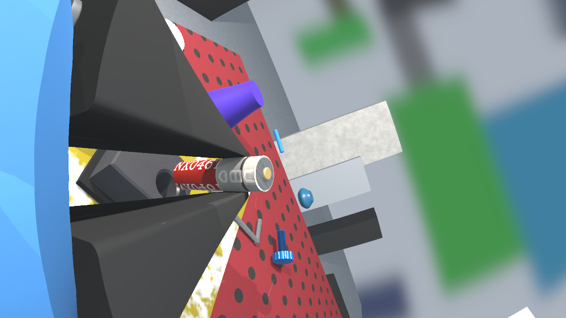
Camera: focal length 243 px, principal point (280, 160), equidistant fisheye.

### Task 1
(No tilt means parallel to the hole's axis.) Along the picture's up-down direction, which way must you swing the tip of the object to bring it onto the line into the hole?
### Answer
Downward

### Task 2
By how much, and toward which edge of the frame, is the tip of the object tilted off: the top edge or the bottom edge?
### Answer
13.1° toward the top edge

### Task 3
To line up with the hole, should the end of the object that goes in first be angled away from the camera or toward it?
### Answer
toward

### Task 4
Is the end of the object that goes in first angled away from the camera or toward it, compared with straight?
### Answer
away

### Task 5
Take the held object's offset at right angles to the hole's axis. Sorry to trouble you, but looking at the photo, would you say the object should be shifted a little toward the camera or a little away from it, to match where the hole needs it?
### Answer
toward

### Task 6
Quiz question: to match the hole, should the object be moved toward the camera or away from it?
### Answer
Toward it

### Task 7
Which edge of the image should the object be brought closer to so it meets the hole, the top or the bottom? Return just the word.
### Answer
bottom

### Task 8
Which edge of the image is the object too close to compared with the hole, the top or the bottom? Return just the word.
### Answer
top
